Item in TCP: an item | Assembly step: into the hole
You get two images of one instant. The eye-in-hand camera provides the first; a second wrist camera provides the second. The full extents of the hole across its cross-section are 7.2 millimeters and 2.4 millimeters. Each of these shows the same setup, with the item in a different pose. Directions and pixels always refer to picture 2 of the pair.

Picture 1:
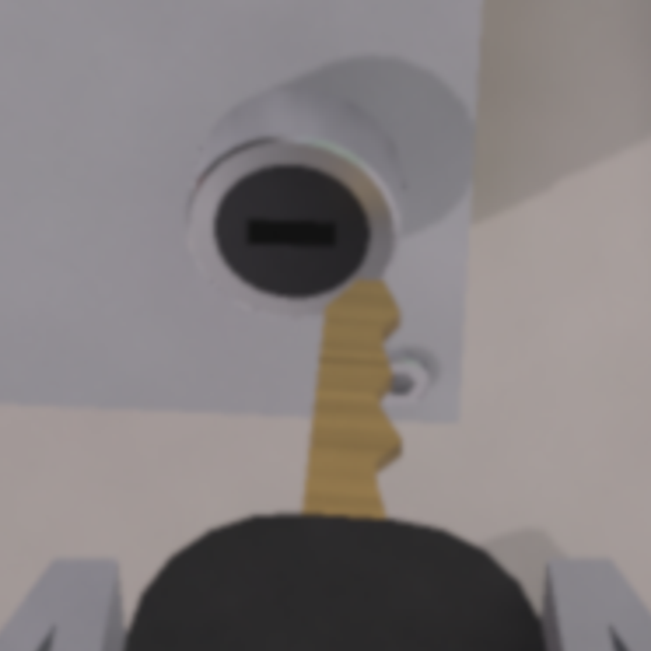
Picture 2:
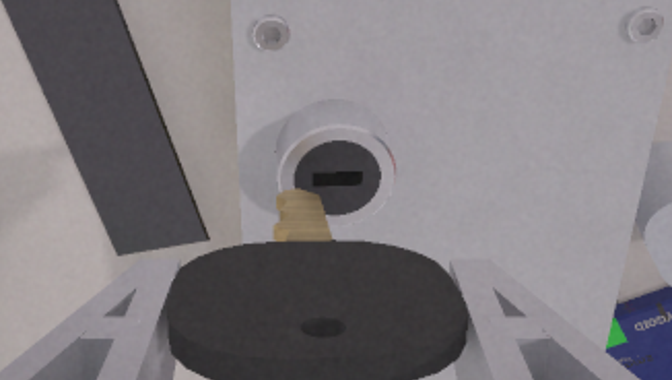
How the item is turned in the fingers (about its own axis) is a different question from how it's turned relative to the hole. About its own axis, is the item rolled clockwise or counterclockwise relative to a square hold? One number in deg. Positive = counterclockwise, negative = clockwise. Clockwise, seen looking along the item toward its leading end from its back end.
0

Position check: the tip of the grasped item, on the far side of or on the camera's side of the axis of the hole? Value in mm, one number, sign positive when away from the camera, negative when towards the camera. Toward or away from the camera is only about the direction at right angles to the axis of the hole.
-1.8

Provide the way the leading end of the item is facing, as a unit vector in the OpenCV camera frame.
[-0.08, -0.24, 0.97]

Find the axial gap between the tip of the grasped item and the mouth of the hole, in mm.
5.8 mm

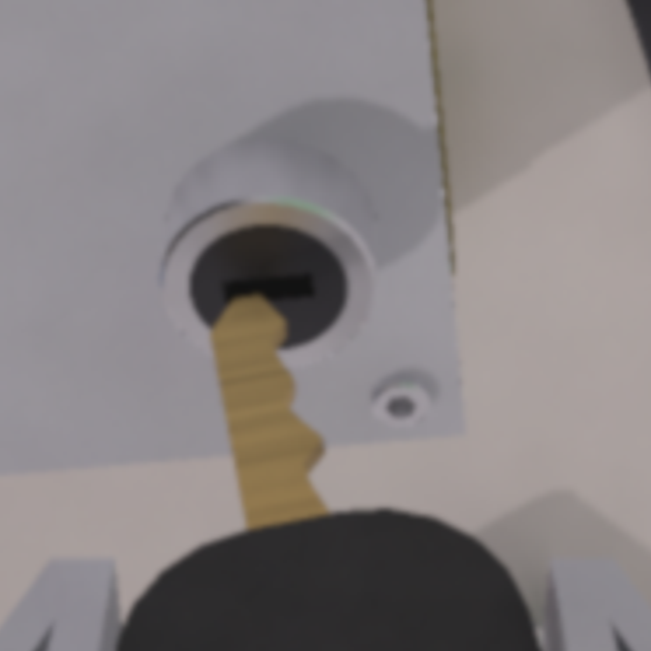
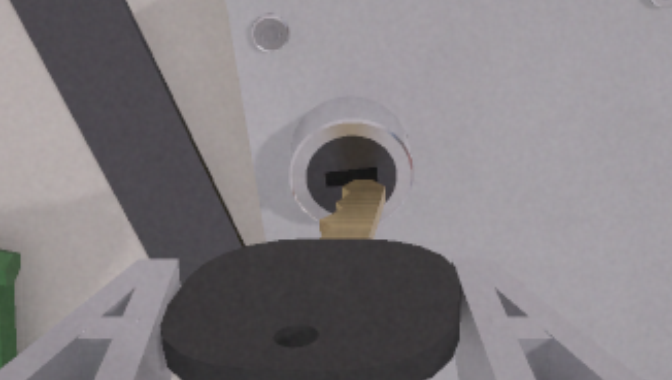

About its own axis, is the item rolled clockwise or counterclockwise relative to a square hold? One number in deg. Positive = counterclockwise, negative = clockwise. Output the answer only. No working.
+4

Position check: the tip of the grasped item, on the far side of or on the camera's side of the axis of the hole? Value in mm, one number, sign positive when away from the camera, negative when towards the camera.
+0.3

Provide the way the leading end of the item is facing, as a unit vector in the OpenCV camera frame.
[0.18, -0.29, 0.94]

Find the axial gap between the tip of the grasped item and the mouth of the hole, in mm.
2.3 mm

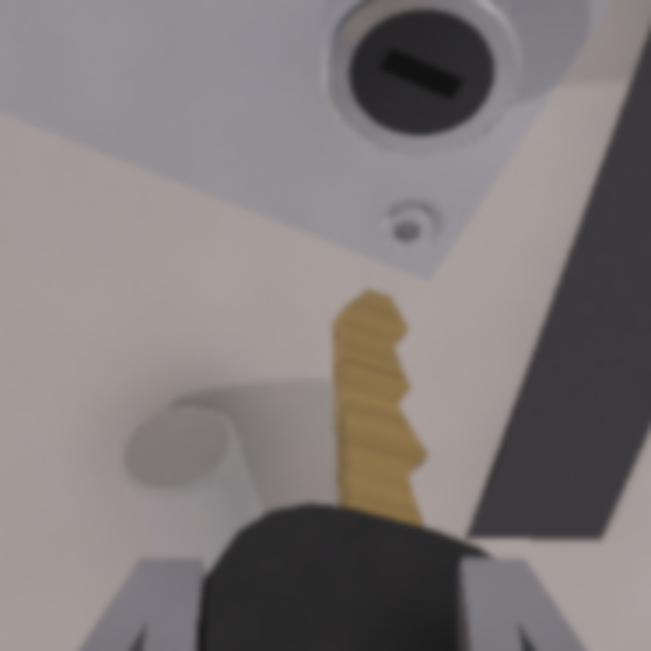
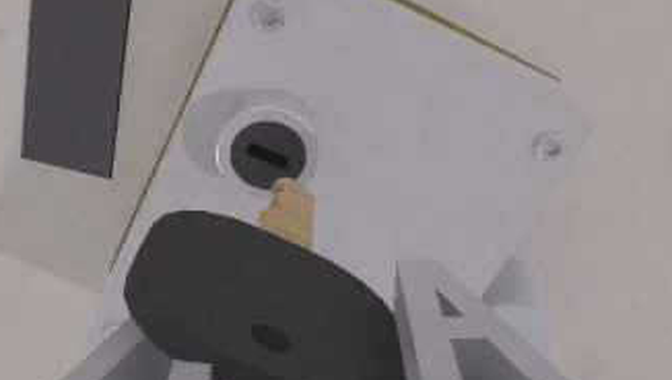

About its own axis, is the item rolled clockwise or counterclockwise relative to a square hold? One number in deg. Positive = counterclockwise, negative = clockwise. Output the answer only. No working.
-25

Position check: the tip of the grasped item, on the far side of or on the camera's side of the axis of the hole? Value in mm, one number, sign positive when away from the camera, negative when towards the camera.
-7.0

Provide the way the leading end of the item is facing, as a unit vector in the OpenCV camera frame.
[0.03, -0.29, 0.96]

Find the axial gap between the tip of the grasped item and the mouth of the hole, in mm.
23.1 mm

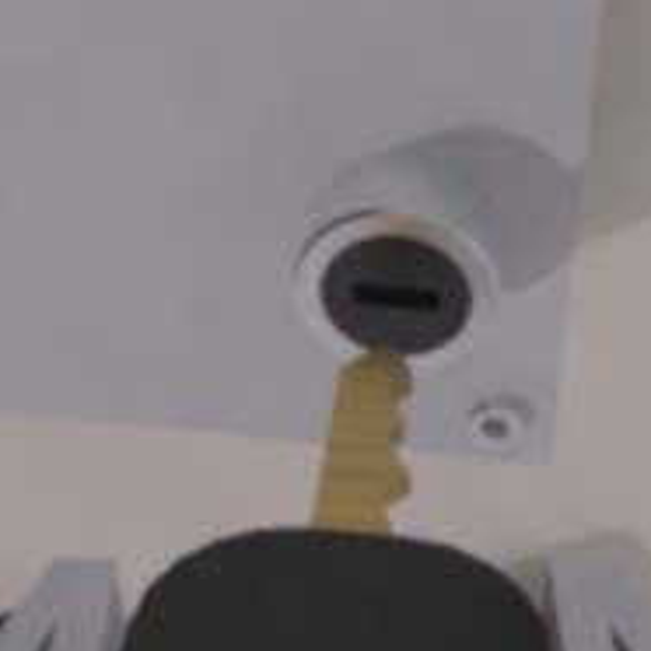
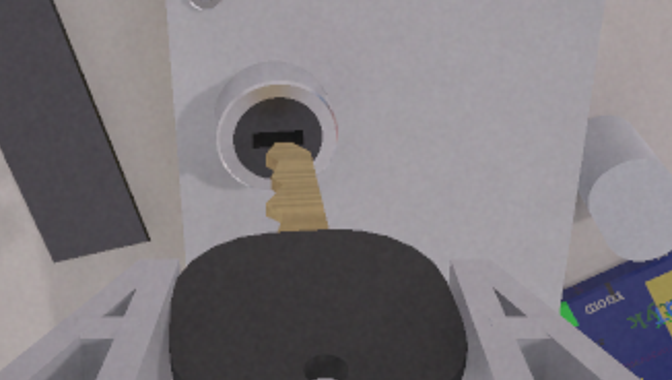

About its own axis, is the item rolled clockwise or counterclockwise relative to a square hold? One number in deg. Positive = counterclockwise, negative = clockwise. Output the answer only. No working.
-1

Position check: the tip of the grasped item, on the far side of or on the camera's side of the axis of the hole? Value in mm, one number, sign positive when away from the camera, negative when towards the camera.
-1.4

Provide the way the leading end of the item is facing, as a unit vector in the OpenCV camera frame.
[-0.12, -0.47, 0.87]

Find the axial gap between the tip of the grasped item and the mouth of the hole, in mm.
6.2 mm
